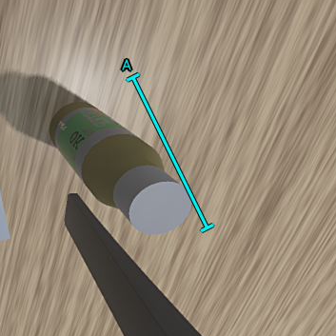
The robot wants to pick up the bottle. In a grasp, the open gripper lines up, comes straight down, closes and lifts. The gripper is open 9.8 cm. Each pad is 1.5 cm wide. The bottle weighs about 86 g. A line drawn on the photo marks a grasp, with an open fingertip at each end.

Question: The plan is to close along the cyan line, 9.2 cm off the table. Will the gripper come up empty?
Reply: Yes
